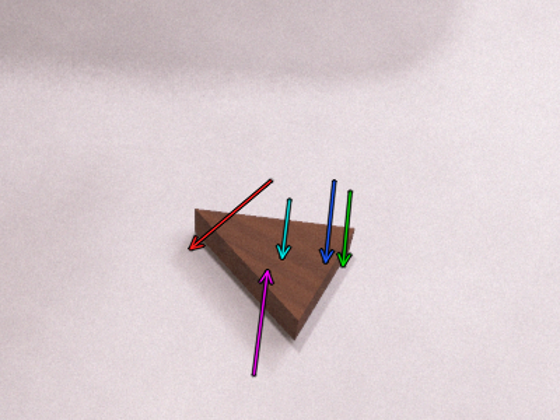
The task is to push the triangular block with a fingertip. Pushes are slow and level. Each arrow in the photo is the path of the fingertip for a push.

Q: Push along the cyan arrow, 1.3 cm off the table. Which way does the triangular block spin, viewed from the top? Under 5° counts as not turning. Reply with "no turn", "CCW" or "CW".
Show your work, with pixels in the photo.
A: The push goes from [289, 199] to [282, 257].
In the photo, it goes mostly down.
The center of mass is at [280, 262].
The push's line passes through the center of mass.
Pushing down, through the center of mass, slides it with almost no turn.
Answer: no turn
